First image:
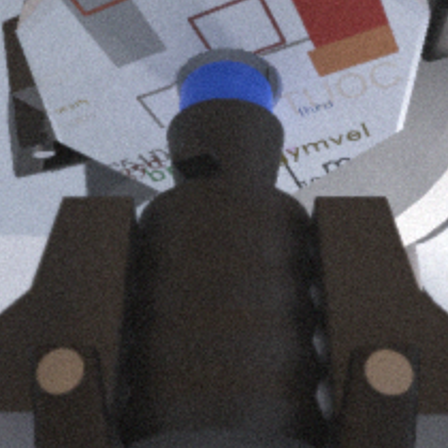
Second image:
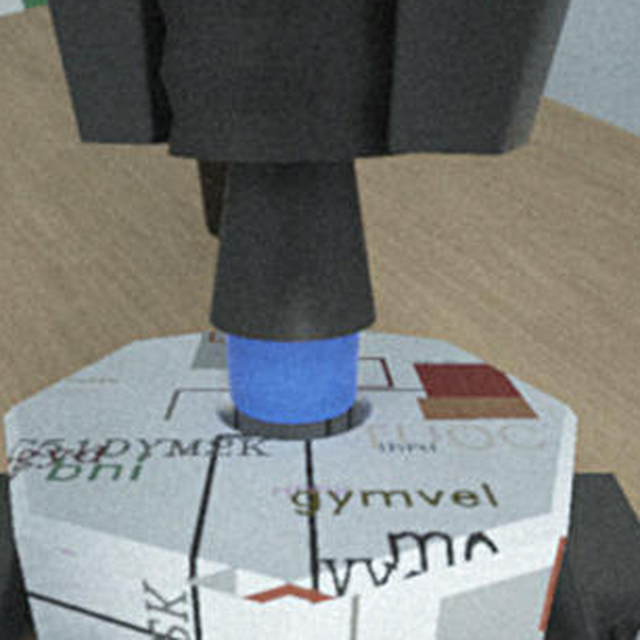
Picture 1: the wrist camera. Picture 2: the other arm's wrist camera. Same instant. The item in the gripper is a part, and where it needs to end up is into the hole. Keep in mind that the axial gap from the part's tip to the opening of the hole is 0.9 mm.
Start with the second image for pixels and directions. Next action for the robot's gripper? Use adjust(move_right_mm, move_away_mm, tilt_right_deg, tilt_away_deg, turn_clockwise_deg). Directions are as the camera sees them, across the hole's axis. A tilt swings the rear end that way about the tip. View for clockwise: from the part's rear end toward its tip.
adjust(0.0, -0.3, 0, 0, 0)
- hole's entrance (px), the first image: (226, 89)
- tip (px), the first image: (225, 92)
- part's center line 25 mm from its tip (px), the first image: (224, 231)
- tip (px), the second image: (293, 396)
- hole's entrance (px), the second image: (293, 405)
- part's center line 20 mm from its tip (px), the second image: (291, 204)
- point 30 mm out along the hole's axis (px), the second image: (293, 96)
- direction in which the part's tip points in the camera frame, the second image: [0.01, 0.89, 0.46]
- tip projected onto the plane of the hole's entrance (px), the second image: (293, 404)
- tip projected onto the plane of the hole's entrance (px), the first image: (225, 88)
